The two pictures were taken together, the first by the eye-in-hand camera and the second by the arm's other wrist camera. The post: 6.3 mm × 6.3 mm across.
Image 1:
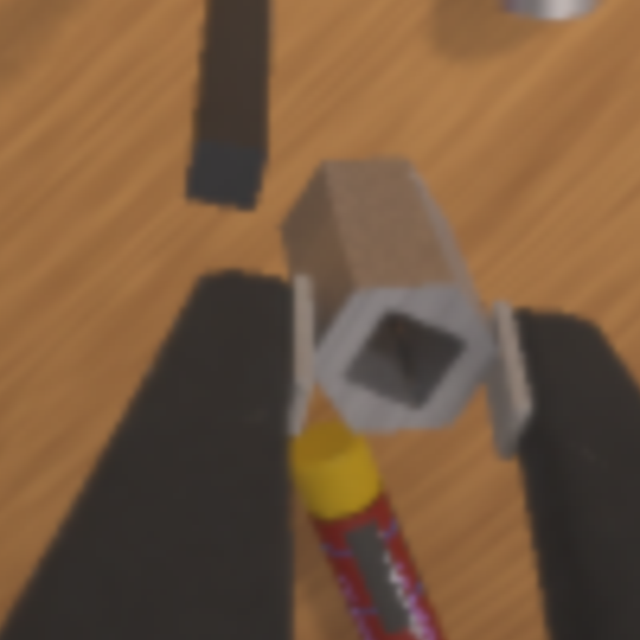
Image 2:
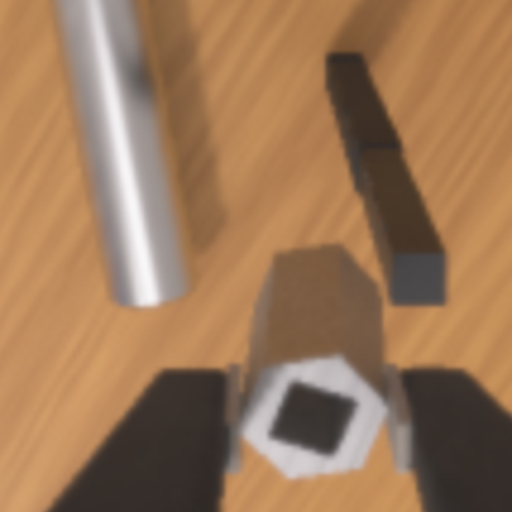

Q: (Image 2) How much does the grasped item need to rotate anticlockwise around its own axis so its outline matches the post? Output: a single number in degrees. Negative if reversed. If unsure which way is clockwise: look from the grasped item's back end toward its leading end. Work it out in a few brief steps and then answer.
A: Across its leading end, its midline runs from [264, 278] to [369, 313]
Matched to the post, that would run from [261, 295] to [373, 297]
So it's rolled about 19° clockwise
Answer: 19
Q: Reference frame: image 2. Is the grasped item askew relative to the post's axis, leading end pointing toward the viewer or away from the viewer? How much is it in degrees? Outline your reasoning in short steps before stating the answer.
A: Leading end at [317, 296]
20 mm back along its center line: [314, 389]
If it were straight, that would be at [326, 367]
The difference has a component of 18.6 px away from the viewer
At about 9.71 px/mm, that's 18.6 / 9.71 = 1.9 mm
Its back end leans asin(1.9 / 20) = 5° that way, so its leading end points toward the viewer
Answer: toward, 5 deg
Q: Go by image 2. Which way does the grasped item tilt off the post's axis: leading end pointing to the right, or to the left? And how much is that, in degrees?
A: right, 5 deg
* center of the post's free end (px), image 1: [226, 175]
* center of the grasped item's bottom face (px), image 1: [363, 221]
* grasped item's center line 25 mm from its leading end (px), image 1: [403, 356]
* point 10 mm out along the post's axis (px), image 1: [222, 232]
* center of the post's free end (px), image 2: [419, 280]
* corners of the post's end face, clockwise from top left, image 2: [392, 253], [448, 253], [446, 307], [390, 307]
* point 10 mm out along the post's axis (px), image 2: [430, 311]
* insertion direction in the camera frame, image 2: [0.00, -0.28, 0.96]
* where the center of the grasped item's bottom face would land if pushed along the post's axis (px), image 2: [315, 282]
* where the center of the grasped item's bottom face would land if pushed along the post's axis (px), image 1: [360, 195]
